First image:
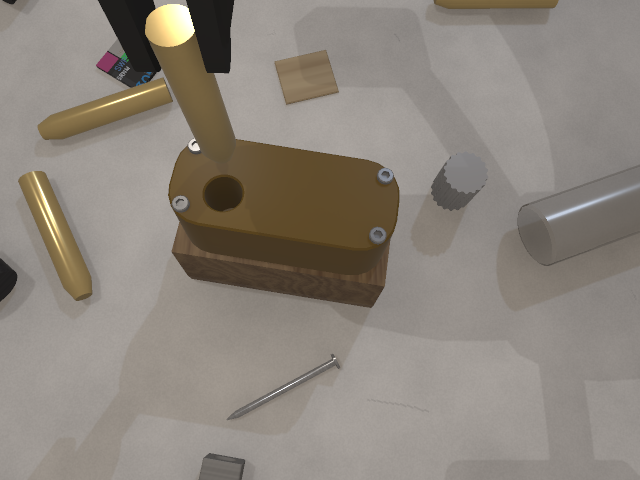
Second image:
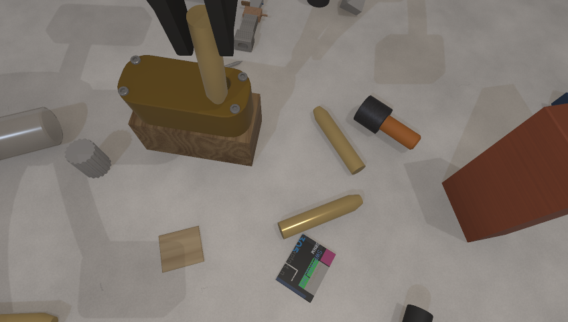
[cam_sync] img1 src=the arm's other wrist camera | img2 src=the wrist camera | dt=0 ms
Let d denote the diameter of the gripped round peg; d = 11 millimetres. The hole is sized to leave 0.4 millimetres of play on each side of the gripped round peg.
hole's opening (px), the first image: (223, 193)
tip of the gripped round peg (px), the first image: (222, 153)
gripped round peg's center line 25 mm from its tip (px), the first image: (203, 108)
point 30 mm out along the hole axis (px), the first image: (208, 143)
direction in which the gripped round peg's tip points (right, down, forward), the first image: [0.02, 0.33, 0.95]
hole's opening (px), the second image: (219, 83)
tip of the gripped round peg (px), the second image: (218, 98)
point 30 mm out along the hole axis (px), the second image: (209, 47)
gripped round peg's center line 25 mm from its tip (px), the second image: (212, 69)
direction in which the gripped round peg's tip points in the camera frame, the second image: [-0.10, 0.36, 0.93]
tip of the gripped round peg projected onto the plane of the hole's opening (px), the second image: (219, 102)
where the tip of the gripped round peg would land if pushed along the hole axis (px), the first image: (223, 159)

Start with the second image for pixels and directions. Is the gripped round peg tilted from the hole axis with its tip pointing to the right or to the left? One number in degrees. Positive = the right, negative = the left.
-3

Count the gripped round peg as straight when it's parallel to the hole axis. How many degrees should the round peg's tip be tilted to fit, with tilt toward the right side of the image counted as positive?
3°

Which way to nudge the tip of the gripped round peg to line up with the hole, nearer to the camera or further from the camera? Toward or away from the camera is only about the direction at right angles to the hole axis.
further

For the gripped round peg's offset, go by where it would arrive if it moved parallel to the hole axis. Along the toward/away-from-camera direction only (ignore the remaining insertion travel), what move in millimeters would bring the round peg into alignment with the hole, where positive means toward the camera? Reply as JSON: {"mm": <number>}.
{"mm": -11.2}
